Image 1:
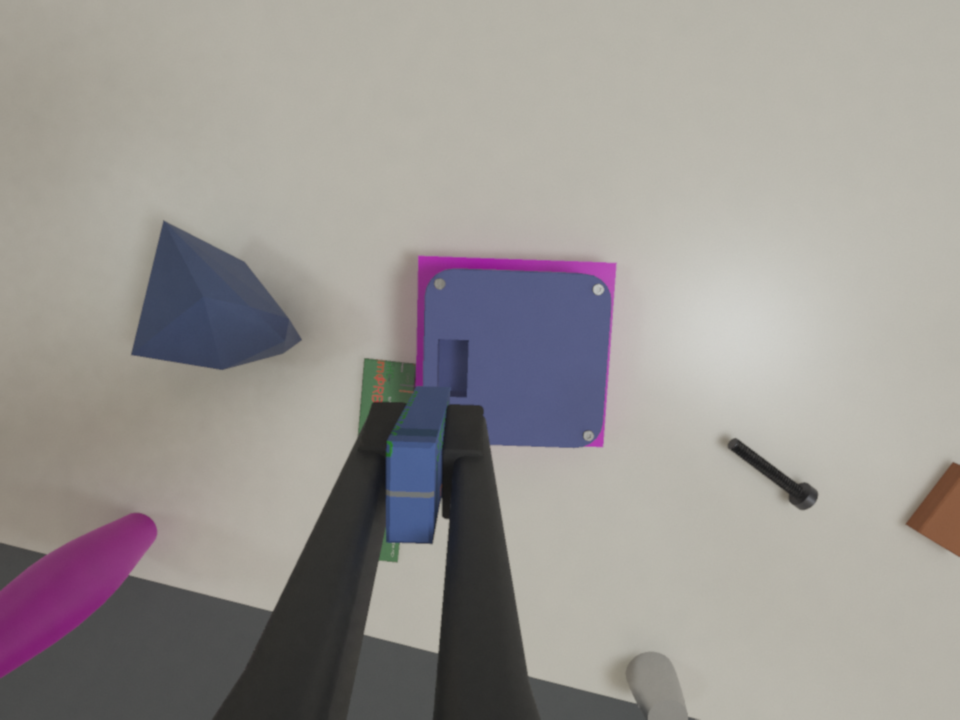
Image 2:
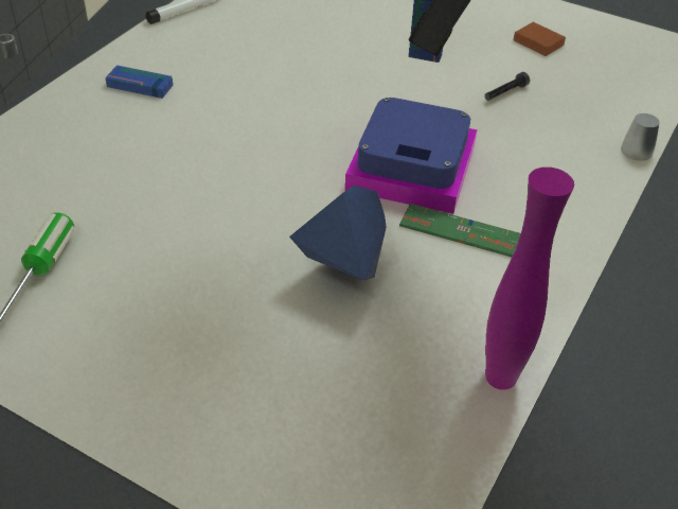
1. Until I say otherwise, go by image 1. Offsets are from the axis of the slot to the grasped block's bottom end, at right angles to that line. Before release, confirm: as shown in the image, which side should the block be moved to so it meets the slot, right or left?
Right

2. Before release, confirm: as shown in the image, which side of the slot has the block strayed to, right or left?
Left

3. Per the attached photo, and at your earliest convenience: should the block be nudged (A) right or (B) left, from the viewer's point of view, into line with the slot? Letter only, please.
A

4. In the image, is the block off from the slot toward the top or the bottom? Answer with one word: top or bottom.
bottom

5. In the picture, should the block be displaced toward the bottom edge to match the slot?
No
